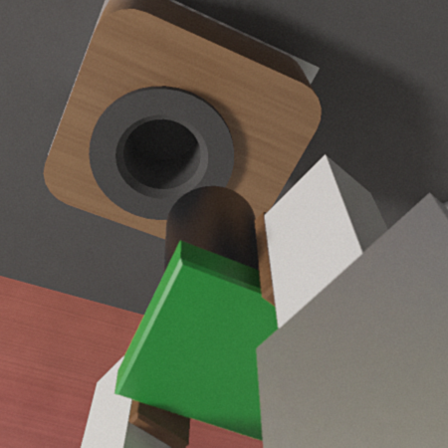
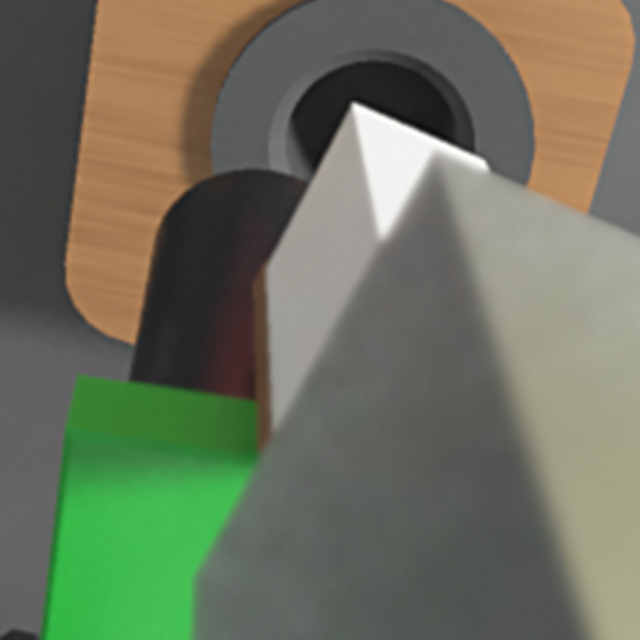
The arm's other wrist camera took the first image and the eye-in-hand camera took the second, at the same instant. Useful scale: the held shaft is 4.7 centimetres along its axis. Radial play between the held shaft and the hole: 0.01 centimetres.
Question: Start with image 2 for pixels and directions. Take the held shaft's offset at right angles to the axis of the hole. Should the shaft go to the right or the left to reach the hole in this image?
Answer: The right
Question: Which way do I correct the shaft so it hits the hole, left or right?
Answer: right
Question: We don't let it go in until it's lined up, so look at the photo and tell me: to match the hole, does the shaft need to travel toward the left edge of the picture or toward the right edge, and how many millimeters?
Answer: Toward the right edge, 11 mm
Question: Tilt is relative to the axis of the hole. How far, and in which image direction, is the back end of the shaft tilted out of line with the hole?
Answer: 2.0° to the right
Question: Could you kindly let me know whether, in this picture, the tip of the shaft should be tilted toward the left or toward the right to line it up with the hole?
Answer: The tip should be tilted toward the right.
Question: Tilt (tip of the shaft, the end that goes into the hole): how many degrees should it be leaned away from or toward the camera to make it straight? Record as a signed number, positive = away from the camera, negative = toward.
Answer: 6.0°
